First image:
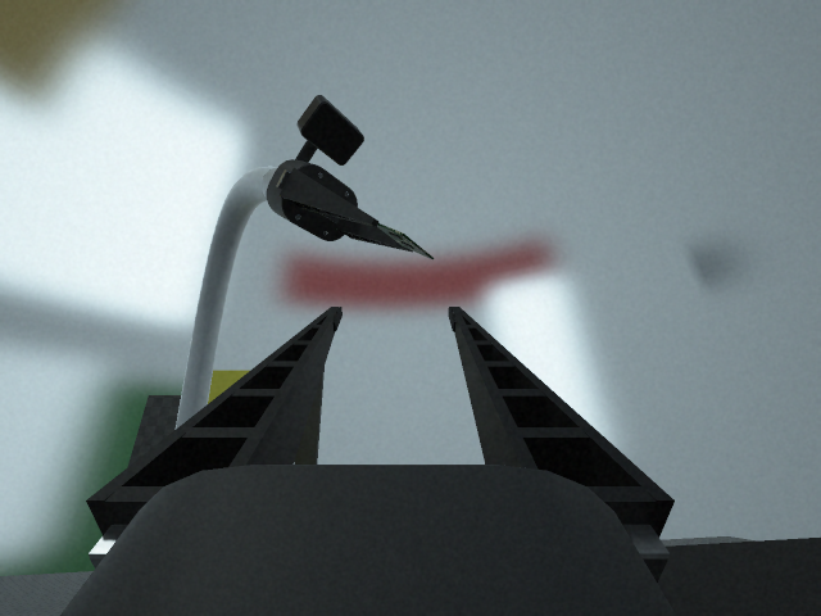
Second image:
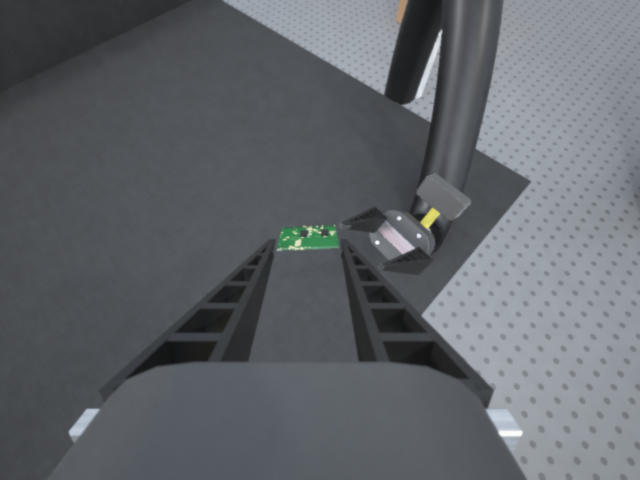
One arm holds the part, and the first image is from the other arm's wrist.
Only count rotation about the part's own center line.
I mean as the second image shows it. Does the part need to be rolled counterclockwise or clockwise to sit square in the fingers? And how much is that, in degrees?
clockwise, 2.6°
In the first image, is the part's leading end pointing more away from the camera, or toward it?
toward
